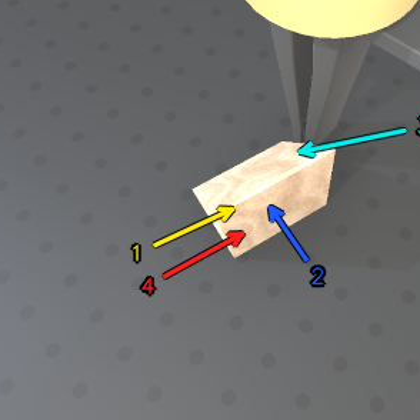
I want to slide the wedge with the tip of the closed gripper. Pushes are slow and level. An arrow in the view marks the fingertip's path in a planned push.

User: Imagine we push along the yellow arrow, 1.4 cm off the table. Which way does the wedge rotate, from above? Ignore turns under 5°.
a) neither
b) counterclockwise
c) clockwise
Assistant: a
